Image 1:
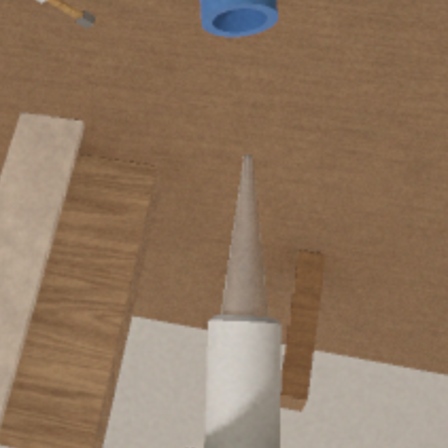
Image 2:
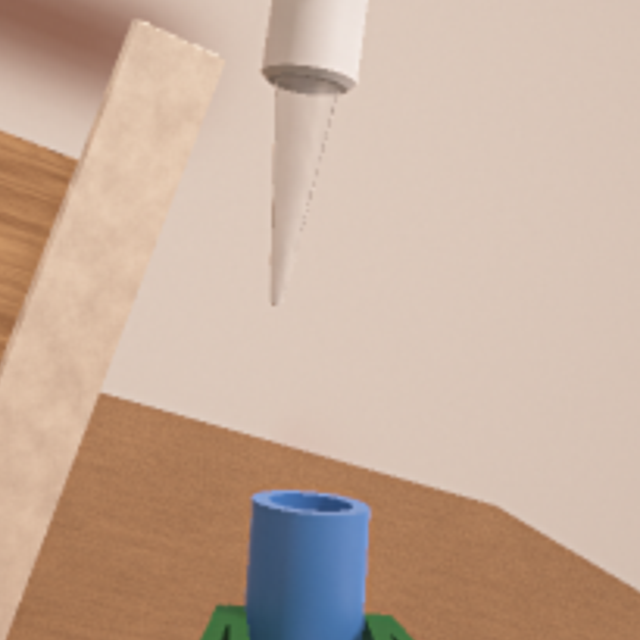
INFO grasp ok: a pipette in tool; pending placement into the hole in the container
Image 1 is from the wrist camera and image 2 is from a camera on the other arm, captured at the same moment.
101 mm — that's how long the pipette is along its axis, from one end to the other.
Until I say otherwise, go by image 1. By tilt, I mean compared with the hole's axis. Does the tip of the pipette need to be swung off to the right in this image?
No.
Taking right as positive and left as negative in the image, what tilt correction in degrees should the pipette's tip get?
-5.6°
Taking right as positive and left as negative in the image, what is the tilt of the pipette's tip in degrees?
5.6°
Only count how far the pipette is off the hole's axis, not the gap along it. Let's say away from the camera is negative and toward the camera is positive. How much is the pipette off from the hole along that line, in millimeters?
-11.7 mm
